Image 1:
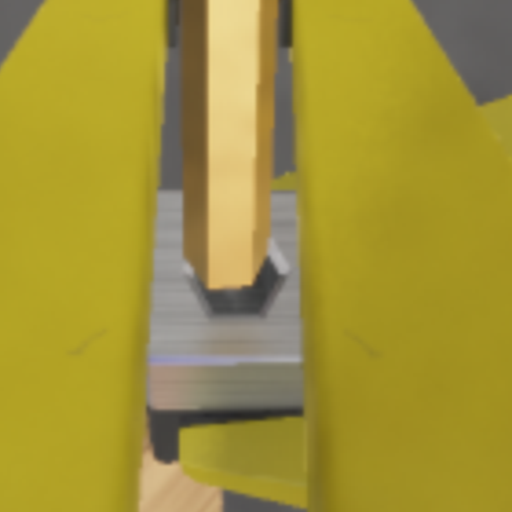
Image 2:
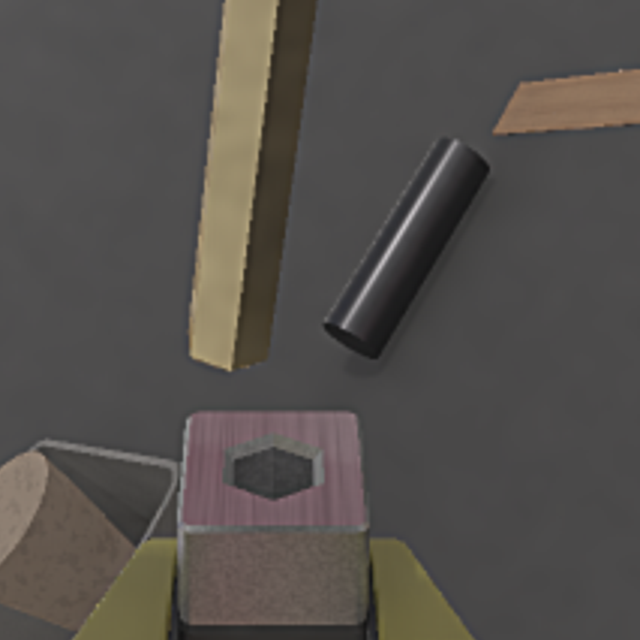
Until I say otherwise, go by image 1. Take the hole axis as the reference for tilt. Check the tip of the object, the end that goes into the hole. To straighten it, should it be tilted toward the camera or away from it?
Away from it

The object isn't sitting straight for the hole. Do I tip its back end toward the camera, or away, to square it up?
Toward

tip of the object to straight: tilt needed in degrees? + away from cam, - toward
+7°

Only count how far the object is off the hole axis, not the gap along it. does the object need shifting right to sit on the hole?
yes

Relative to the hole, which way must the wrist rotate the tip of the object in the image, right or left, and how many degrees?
Right, 2 degrees

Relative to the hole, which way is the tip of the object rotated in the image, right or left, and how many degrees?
Left, 2 degrees

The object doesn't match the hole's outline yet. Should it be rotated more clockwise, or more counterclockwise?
It should be rotated more clockwise.

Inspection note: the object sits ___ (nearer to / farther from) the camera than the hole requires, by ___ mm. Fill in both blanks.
Nearer to, 3.9 mm

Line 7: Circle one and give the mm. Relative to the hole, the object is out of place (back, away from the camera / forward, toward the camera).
Forward, toward the camera, 3.9 mm

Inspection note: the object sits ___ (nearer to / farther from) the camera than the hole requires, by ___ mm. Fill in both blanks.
Nearer to, 3.9 mm
